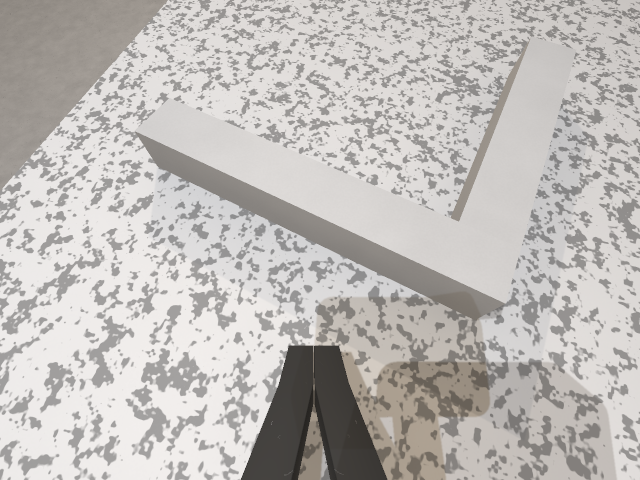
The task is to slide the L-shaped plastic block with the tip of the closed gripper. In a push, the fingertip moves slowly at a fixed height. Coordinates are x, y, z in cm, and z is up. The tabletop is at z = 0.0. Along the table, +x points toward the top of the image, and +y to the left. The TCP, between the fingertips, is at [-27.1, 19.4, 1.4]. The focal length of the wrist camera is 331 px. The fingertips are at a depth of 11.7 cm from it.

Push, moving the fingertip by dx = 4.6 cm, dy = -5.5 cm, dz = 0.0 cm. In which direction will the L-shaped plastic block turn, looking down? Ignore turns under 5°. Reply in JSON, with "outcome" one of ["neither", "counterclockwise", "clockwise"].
{"outcome": "counterclockwise"}

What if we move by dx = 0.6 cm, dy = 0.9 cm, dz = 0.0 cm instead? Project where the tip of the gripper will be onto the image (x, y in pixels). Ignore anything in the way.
[288, 338]

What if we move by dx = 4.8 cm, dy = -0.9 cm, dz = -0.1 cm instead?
[336, 235]

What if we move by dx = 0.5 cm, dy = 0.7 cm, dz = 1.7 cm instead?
[292, 331]
